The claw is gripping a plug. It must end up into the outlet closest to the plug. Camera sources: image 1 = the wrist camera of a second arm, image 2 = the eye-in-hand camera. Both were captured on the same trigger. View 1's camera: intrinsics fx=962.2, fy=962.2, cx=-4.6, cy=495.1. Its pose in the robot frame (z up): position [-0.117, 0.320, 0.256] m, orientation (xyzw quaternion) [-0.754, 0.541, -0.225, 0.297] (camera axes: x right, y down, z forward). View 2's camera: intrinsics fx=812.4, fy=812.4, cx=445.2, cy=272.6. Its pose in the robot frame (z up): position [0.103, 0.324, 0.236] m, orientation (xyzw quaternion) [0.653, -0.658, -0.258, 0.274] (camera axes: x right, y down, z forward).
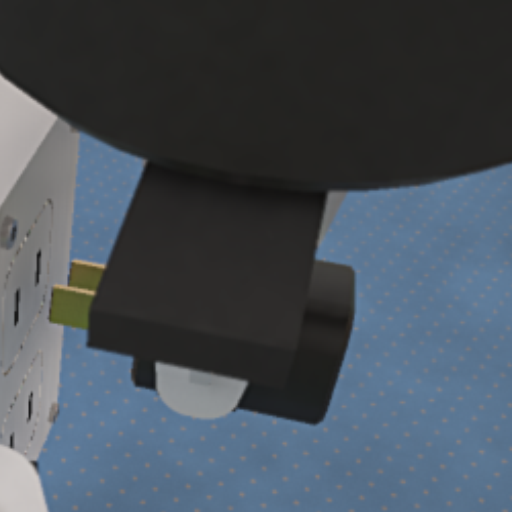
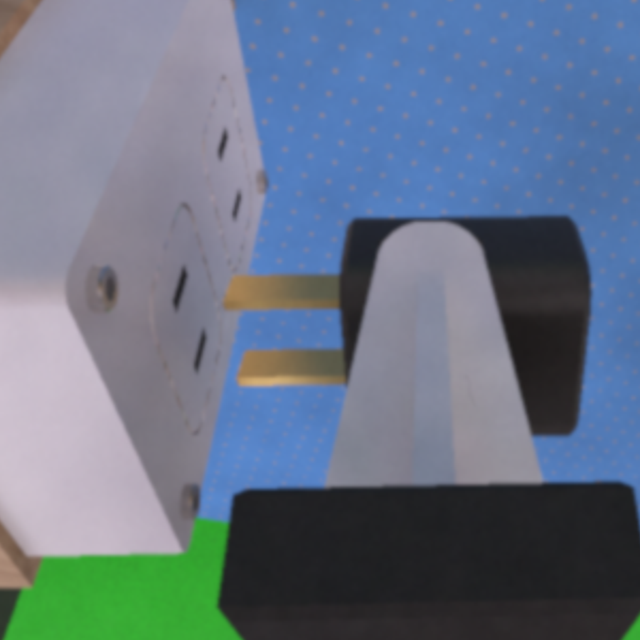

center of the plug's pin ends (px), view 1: [60, 289]
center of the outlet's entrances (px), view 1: [27, 287]
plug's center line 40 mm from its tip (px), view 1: [296, 336]
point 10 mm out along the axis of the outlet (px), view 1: [83, 298]
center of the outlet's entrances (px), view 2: [190, 320]
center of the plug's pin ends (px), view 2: [233, 331]
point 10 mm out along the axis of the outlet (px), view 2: [263, 319]
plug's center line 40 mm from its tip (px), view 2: [524, 327]
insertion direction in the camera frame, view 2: [-1.00, 0.02, -0.02]
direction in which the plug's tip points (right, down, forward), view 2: [-1.00, 0.01, -0.02]
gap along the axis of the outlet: 6.0 mm
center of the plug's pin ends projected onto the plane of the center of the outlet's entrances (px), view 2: [189, 331]
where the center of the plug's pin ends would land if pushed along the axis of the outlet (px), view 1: [26, 282]
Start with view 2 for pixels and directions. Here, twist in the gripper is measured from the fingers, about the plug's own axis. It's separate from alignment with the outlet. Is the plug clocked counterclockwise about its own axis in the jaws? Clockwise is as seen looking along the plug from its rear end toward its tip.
no
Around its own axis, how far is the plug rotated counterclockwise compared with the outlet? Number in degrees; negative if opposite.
-12
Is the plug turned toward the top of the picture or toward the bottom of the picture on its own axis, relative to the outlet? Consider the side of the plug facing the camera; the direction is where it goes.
up
